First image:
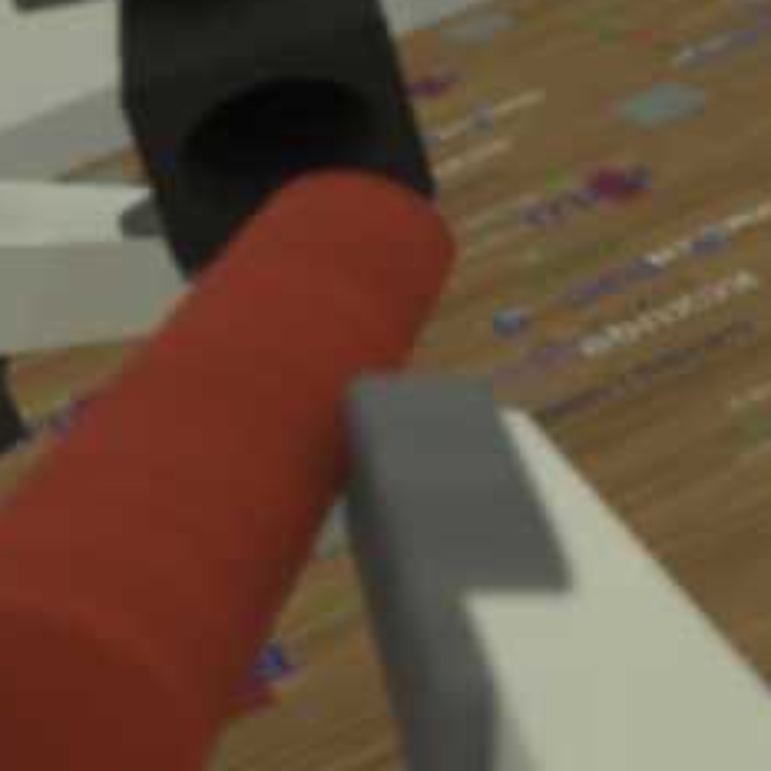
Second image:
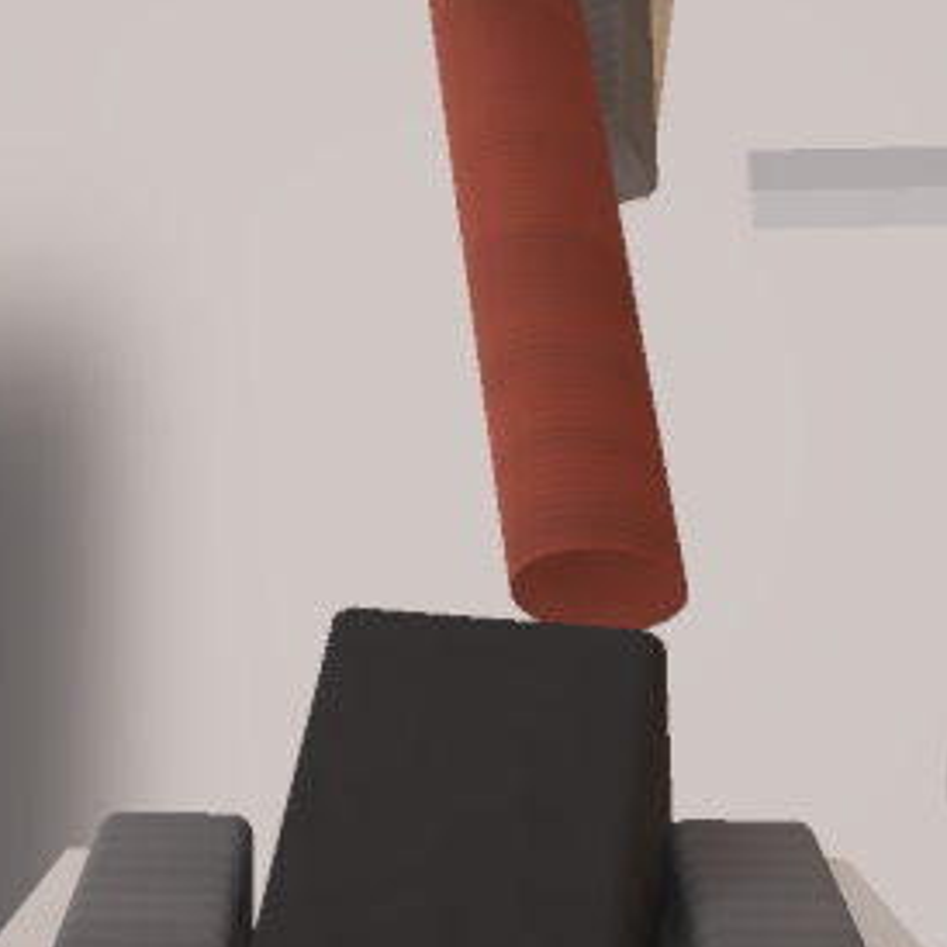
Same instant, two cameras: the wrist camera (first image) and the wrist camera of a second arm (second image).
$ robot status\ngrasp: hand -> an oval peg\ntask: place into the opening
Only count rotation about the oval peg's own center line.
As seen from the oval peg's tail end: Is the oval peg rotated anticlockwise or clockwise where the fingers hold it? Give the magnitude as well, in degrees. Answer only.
Clockwise, 8°
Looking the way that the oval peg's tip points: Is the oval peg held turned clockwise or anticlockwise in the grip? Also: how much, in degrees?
Clockwise, 8°
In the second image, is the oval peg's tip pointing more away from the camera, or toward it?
Toward
